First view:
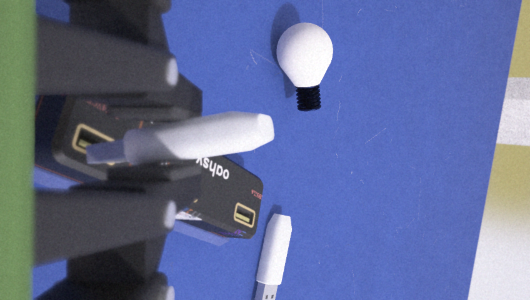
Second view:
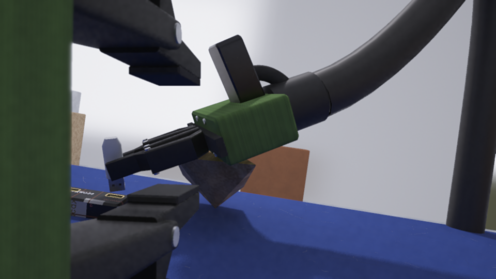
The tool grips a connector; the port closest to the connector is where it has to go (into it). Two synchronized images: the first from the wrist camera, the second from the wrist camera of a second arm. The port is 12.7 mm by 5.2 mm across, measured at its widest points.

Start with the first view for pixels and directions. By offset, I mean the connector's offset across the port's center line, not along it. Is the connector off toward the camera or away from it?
toward
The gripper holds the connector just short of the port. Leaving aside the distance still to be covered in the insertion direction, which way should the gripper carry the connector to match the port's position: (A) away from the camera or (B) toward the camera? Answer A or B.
A
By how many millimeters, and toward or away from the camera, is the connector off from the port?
2 mm toward the camera.
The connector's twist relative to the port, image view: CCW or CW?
CCW
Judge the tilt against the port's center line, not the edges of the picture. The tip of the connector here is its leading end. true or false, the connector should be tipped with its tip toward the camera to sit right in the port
false
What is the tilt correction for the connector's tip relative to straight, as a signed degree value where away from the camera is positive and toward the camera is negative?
+11°
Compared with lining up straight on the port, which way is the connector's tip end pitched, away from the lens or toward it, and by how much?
Toward the lens, 11°
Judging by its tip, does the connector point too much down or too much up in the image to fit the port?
down
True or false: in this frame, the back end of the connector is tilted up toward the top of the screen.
True
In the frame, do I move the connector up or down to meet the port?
up
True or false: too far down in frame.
True
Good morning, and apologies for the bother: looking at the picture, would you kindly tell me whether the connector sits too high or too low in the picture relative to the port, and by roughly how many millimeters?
Too low, by 3 mm
